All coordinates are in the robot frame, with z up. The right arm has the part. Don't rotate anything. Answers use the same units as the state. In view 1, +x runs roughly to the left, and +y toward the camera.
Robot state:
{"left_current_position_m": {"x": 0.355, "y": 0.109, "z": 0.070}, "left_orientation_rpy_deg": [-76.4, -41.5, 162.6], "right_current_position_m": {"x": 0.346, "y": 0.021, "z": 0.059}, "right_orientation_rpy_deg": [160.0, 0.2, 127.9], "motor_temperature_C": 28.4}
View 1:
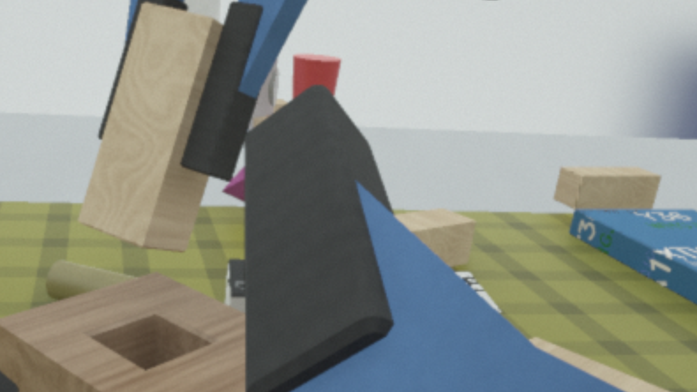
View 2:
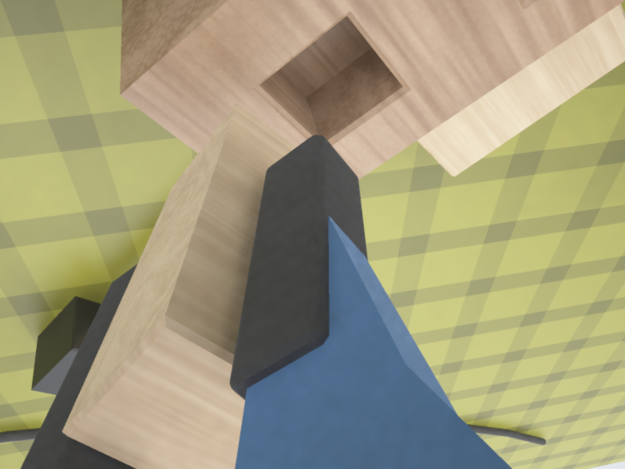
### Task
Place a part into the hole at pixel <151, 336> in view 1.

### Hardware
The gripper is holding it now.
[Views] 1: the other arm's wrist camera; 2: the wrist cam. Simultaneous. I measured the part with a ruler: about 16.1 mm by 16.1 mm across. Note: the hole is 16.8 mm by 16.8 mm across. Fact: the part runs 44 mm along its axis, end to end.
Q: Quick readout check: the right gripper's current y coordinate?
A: 0.021
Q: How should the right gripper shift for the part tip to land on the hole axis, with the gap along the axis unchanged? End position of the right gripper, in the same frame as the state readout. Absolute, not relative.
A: {"x": 0.342, "y": 0.036, "z": 0.059}
